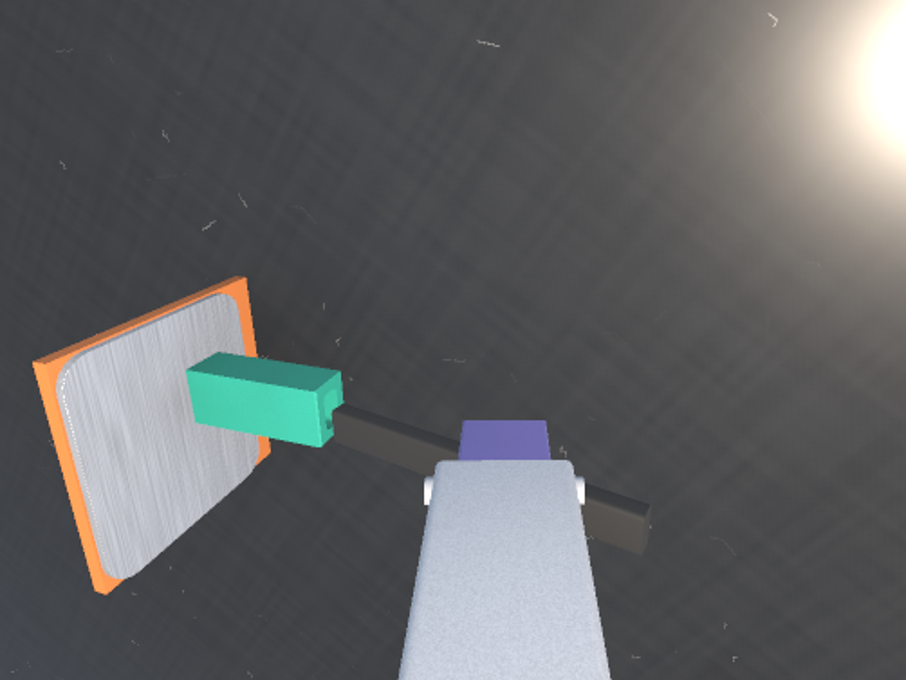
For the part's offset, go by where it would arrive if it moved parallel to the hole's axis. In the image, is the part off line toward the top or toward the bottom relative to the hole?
Toward the bottom

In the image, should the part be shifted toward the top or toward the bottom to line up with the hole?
Toward the top

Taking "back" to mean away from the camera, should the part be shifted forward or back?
back

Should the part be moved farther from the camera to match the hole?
Yes

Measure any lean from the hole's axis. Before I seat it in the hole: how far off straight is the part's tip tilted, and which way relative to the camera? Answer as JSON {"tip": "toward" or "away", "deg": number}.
{"tip": "away", "deg": 9.6}

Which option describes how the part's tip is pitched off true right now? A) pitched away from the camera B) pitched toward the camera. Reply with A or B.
A

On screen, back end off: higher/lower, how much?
Lower, 6.7°

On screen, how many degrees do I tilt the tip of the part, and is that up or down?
6.7°, down
